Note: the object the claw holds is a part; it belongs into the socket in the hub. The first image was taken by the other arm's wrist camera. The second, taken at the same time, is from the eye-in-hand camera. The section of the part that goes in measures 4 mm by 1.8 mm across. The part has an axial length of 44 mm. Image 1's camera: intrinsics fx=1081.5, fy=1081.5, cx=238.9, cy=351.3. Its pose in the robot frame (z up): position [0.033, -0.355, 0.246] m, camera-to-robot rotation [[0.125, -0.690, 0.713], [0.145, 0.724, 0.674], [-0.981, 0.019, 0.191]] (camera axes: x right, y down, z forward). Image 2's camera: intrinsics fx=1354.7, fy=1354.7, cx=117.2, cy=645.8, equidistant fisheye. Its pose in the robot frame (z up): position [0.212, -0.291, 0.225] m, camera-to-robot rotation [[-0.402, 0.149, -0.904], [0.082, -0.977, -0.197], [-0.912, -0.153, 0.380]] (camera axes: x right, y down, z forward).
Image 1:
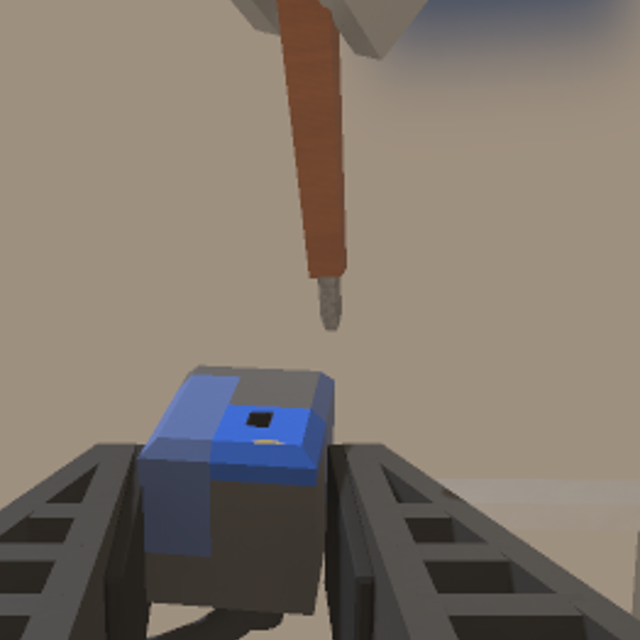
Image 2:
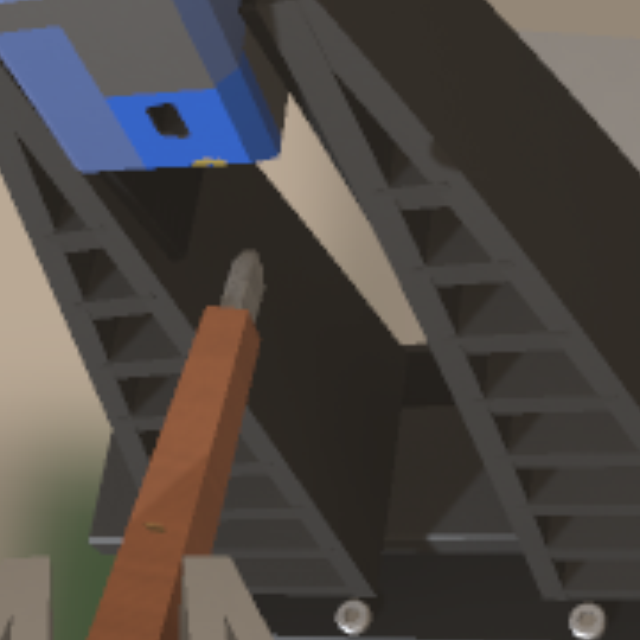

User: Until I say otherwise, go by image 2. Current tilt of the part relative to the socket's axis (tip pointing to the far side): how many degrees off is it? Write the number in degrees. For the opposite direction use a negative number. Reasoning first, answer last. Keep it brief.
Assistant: If it were straight, the part would be seen about 60° from end-on
It's seen about 59° from end-on
Its rear end leans 60 - 59 = 1° to the near side, so its tip points to the far side
=> 1
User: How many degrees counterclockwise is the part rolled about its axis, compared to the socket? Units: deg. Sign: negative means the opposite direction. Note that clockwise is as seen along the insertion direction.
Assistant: -3
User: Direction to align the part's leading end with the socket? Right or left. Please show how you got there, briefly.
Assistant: Tip at [252, 259], socket at [167, 121]
Gap along the axis ≈ 11.6 mm
Pushed straight in, it lands at [271, 137]
Its miss has a component of 105.3 px right
Scale that way ≈ 12.58 px/mm
Offset = 105.3 / 12.58 = 8.4 mm
=> Left
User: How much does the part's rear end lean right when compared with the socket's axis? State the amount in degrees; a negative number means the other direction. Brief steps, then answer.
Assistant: Tip at [252, 259]
20 mm back along its center line: [183, 495]
If it were straight, that would be at [212, 502]
The difference has a component of 30.1 px left
At about 14.21 px/mm, that's 30.1 / 14.21 = 2.1 mm
Its rear end leans asin(2.1 / 20) = 6° that way, so its tip points right
=> -6
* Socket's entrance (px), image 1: [259, 419]
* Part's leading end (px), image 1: [332, 328]
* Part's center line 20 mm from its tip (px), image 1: [317, 128]
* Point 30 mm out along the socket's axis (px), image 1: [259, 140]
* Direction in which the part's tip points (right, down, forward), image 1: [0.09, 0.96, 0.27]
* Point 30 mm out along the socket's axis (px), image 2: [99, 461]
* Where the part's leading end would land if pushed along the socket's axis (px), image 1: [330, 433]
